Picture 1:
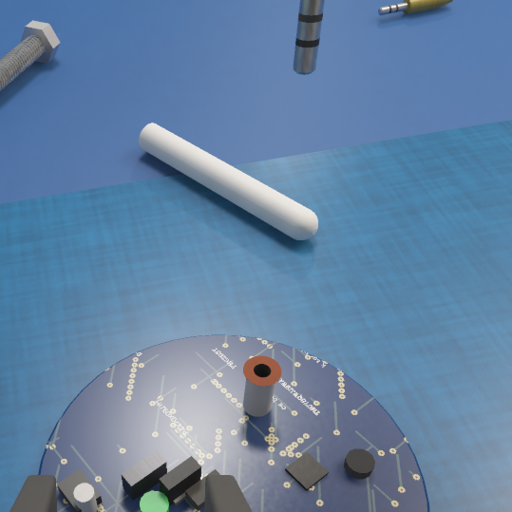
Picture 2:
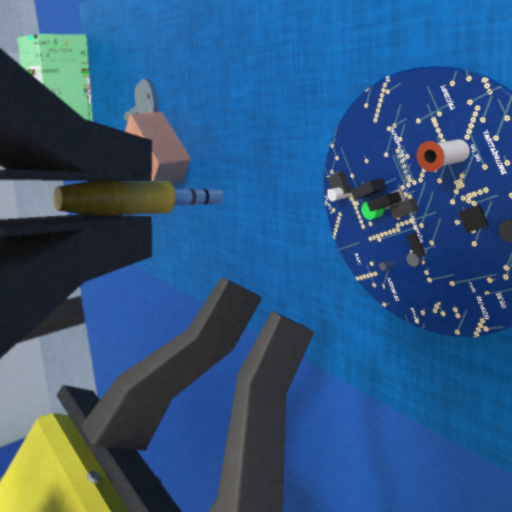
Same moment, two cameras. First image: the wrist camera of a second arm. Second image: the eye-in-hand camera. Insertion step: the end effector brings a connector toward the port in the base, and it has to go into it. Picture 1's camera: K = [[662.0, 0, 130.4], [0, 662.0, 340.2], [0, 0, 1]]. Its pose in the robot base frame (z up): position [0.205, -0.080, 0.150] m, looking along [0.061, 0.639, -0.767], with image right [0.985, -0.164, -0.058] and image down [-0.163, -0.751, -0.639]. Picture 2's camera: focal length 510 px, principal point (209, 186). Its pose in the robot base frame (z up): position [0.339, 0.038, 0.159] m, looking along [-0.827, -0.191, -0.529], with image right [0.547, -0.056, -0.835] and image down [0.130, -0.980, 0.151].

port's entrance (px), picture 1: (262, 370)
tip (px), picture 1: (303, 72)
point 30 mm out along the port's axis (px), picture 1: (275, 284)
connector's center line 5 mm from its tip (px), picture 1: (307, 38)
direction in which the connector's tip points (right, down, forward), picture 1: [0.05, 0.75, 0.65]
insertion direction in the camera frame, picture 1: [0.06, 0.64, 0.77]
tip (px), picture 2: (220, 196)
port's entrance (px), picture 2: (430, 156)
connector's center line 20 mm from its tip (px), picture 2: (141, 197)
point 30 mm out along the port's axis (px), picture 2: (364, 169)
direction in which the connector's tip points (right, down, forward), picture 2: [0.81, 0.00, 0.58]
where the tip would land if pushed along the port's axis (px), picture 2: (427, 155)
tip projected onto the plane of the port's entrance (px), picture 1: (259, 371)
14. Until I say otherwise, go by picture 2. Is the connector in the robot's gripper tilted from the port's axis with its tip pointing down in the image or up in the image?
down
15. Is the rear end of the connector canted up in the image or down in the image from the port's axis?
up
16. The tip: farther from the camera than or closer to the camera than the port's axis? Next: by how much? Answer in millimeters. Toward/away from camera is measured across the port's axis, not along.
0.7 mm farther
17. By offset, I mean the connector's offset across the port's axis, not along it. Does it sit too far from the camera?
Yes.
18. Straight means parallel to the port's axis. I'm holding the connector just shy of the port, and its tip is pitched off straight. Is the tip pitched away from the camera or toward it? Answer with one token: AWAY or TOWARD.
AWAY
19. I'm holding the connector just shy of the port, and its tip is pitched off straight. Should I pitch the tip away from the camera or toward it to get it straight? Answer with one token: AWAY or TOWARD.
TOWARD
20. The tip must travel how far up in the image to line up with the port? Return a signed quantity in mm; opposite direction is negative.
-0.3
